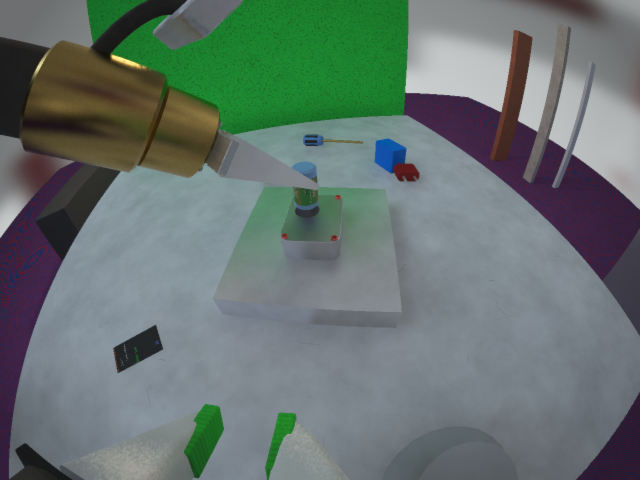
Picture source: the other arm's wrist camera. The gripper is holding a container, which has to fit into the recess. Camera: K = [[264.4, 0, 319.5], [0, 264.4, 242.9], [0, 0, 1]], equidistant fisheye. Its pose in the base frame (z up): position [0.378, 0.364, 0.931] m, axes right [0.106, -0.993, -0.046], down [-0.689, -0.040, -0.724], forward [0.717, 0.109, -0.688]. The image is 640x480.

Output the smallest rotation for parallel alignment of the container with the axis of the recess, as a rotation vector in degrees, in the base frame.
[0, 0, 0]

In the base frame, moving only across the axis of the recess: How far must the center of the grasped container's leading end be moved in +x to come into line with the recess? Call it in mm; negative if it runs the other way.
0.0

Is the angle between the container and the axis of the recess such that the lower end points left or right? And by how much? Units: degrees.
0.3 degrees left

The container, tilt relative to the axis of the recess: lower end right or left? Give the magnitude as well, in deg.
0.3 degrees left

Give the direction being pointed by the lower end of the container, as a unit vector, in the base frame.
[0.00, 0.00, -1.00]

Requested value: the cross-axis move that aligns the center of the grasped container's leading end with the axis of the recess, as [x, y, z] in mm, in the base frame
[0.0, 0.0, 0.0]
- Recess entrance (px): [307, 210]
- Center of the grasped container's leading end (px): [306, 204]
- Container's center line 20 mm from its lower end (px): [305, 187]
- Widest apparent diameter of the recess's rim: 25 px
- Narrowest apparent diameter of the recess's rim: 14 px
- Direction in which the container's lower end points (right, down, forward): [0.04, 0.73, 0.69]
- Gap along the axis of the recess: 7.4 mm
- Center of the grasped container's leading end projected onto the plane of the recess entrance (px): [307, 209]
